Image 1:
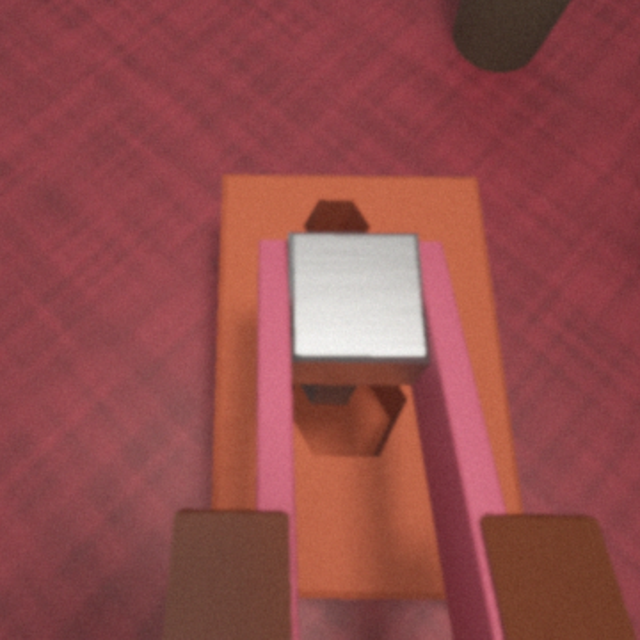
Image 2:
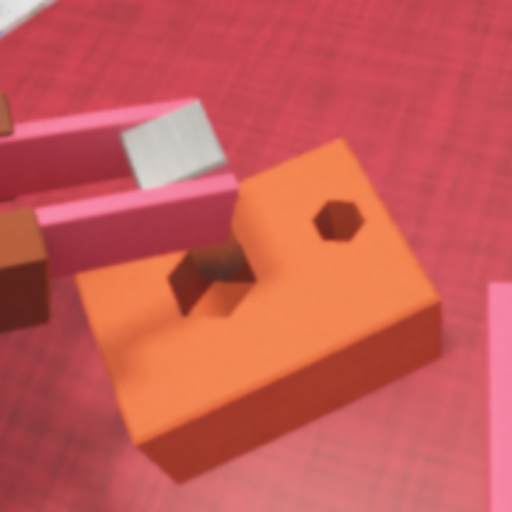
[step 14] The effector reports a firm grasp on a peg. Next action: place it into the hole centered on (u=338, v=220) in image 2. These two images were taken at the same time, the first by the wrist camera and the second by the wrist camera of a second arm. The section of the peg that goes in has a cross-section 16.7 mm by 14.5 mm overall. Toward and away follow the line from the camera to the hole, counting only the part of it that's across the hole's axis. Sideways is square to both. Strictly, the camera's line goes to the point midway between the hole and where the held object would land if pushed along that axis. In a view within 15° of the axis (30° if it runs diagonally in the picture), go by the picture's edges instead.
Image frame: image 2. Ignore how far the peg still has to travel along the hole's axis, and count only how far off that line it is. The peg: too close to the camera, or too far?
Too close
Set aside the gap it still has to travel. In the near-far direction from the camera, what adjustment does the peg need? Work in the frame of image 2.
Move it farther from the camera.
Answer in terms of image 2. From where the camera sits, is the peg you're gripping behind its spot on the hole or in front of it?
In front
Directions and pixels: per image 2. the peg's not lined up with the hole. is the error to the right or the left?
to the left
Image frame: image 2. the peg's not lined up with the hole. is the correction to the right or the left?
to the right
